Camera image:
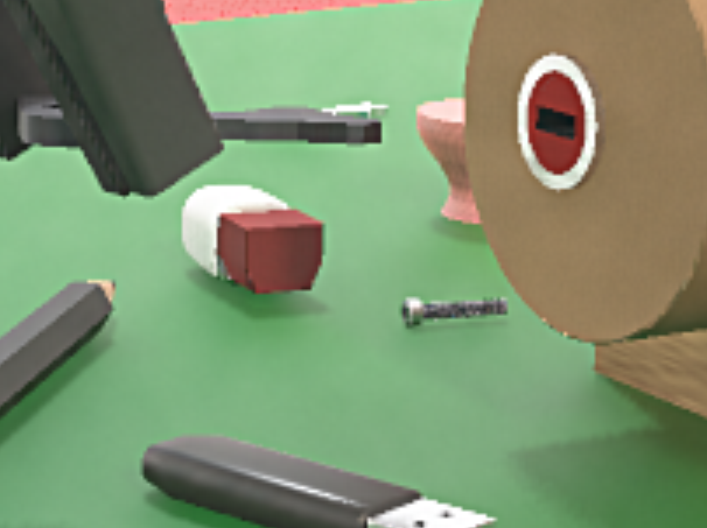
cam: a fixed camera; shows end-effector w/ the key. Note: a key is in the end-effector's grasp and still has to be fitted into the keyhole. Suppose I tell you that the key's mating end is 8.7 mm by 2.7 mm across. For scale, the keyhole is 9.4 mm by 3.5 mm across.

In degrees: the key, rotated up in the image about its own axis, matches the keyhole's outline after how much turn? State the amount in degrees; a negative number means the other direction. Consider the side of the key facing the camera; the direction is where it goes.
-3
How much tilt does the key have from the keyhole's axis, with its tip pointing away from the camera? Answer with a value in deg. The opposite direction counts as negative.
-20
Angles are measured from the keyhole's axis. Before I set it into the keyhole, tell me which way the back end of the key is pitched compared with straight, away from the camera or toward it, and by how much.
Away from the camera by 20°
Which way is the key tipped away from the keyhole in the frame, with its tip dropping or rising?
dropping
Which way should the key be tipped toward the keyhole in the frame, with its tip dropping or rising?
rising
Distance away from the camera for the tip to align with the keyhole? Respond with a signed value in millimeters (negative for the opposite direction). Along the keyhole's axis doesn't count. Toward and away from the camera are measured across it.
+3
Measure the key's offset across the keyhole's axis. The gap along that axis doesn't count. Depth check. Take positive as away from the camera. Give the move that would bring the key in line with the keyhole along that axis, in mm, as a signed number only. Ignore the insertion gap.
+3
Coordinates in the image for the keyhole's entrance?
[556, 122]
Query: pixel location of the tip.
[379, 131]
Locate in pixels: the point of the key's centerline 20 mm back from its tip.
[232, 126]
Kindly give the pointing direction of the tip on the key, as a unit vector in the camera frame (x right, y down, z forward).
[0.98, -0.01, 0.21]
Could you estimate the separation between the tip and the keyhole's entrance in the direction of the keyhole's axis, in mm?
32
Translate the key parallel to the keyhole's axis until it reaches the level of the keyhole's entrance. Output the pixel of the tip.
[569, 115]
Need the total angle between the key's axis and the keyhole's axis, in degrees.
21
